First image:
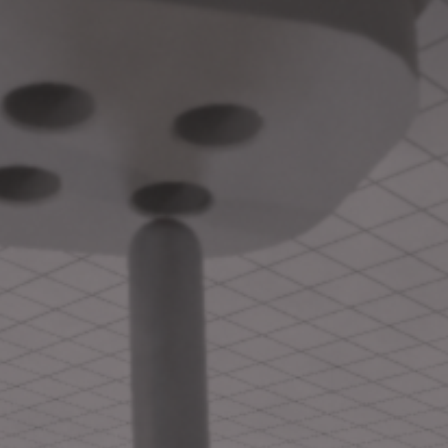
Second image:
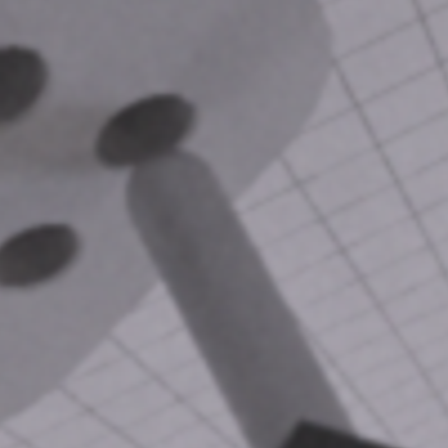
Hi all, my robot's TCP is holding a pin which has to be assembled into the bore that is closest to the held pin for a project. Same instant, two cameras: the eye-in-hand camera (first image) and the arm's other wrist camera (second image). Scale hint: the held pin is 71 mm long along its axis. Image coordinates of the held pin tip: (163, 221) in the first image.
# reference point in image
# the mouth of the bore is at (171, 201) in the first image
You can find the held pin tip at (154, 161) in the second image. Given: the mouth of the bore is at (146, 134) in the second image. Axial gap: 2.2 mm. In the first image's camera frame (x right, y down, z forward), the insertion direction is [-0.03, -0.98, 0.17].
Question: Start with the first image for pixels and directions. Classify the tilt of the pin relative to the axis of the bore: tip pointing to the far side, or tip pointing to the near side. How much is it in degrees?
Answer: 0°

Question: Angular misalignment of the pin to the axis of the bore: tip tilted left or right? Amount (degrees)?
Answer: 0°
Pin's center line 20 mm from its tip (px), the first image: (169, 404)
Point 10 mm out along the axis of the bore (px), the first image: (174, 291)
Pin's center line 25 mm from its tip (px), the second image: (284, 405)
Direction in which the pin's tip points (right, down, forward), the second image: [-0.44, -0.82, 0.37]
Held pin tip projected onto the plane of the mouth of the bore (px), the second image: (143, 141)
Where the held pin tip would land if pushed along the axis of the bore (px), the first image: (163, 202)
